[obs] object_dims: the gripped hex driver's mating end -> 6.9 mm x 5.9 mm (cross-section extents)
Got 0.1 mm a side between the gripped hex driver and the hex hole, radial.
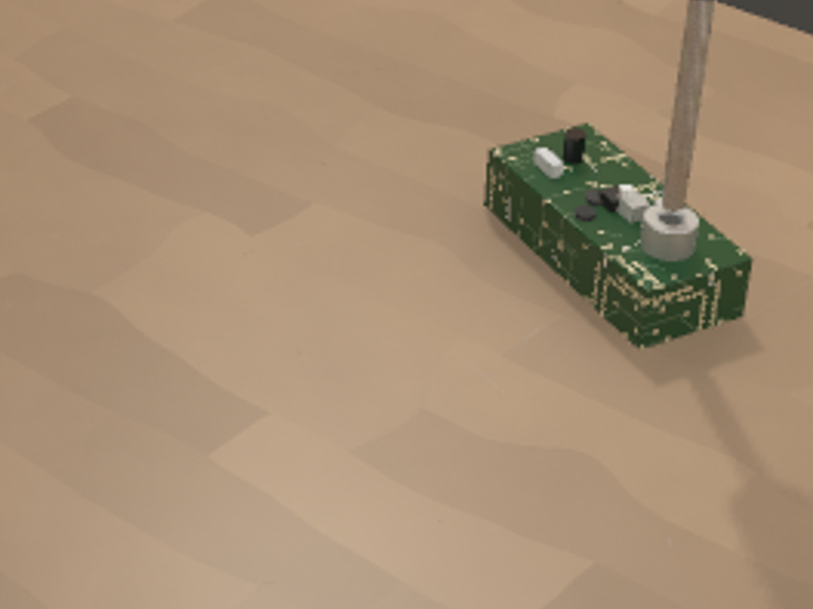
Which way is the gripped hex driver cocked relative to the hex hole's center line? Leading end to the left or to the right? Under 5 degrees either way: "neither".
neither

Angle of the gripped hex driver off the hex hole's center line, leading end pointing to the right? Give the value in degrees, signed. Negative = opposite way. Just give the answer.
0.0

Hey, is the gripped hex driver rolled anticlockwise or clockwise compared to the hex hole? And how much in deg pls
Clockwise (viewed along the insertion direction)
Hard to tell from this view: somewhere between 29.0 degrees clockwise and 24.0 degrees anticlockwise. I'd look again from closer, or from another side.

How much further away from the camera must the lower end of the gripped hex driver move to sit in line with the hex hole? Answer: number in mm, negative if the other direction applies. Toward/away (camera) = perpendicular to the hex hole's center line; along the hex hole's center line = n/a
+0.1

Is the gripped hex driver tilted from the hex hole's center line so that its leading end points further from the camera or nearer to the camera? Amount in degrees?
0.0 degrees

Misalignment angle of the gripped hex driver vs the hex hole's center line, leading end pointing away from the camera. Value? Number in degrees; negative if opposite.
0.0
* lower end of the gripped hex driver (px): (672, 206)
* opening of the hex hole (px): (671, 217)
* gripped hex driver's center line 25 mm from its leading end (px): (683, 127)
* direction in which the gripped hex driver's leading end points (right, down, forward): [-0.04, 0.83, 0.55]
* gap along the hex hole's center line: 3.7 mm
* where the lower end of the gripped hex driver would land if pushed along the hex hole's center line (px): (671, 217)
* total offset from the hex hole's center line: 0.1 mm
